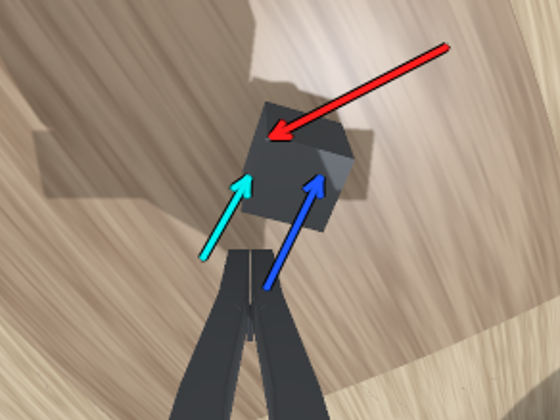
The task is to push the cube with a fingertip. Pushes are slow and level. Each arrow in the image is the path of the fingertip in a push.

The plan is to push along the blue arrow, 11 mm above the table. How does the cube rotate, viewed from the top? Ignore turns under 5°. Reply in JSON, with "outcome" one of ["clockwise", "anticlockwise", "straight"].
{"outcome": "anticlockwise"}
